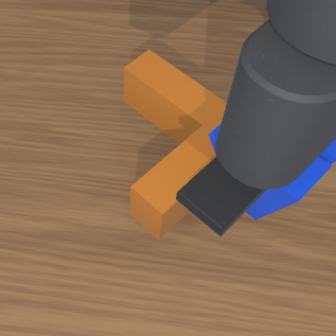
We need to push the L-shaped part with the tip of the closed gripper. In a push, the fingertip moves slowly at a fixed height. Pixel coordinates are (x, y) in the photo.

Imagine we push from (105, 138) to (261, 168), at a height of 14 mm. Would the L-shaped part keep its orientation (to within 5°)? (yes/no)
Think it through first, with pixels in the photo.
In the photo, it goes mostly right.
The center of mass is at (183, 138).
The push's line passes below the center of mass.
Pushing right, below the center of mass, turns it counterclockwise.
Answer: no
